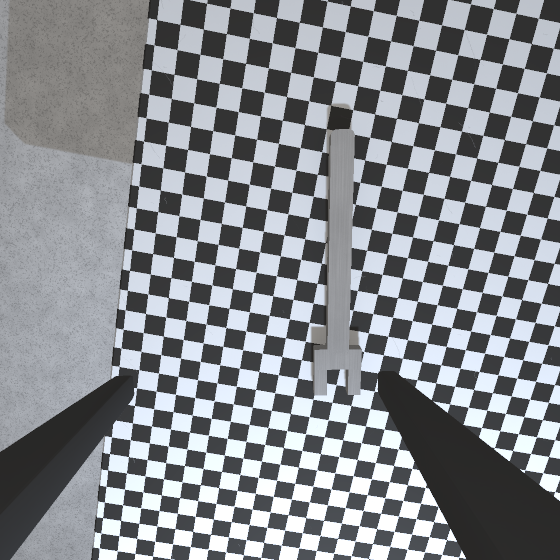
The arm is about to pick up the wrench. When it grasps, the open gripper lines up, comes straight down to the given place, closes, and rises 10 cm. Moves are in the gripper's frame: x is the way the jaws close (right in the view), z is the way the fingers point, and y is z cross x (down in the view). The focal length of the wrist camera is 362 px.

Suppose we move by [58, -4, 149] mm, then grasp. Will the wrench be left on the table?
No.

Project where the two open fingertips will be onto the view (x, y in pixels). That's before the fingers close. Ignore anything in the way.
[282, 289] and [401, 287]

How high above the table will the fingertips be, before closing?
5 mm

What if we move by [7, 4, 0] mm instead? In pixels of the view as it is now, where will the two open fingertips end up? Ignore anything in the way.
[151, 393] and [394, 389]

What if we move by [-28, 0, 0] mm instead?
[60, 386] and [304, 382]

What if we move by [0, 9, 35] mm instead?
[164, 368] and [357, 364]

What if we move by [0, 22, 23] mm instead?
[158, 407] and [362, 404]
